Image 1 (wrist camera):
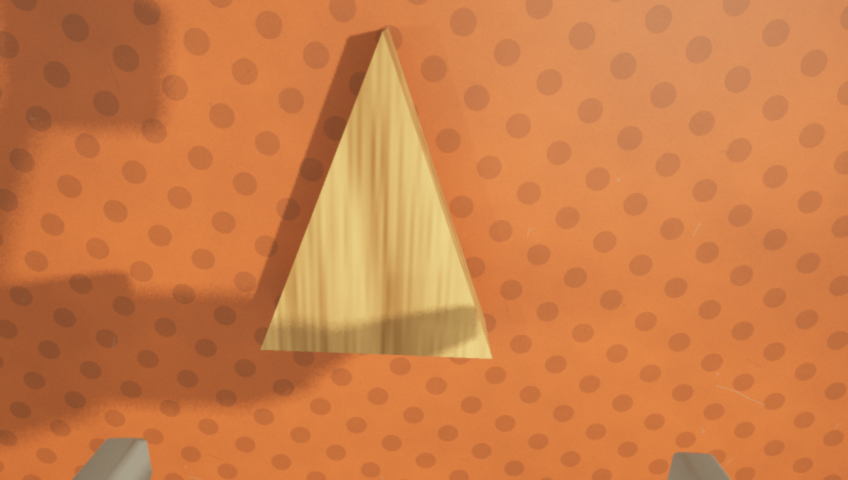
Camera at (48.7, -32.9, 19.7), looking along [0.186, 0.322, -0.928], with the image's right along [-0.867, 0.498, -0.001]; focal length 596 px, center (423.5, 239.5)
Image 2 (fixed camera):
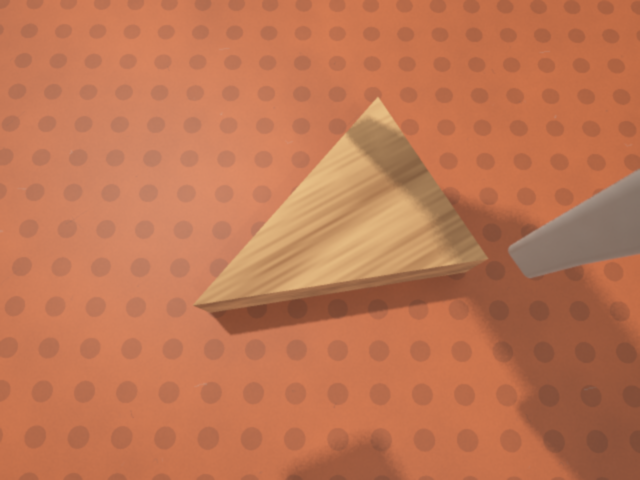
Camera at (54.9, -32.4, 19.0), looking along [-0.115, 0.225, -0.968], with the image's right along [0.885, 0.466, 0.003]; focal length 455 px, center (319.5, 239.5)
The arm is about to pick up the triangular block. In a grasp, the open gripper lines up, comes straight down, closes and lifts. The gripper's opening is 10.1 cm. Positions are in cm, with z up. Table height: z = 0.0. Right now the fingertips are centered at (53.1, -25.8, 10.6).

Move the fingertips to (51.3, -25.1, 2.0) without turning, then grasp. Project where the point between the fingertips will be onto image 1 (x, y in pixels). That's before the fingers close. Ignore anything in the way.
(473, 269)

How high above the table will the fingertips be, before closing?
2.0 cm

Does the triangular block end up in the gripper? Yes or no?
No
